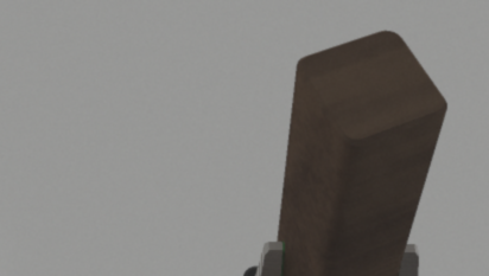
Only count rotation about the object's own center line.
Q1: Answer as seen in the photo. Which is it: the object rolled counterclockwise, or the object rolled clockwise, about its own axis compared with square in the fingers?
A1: Counterclockwise
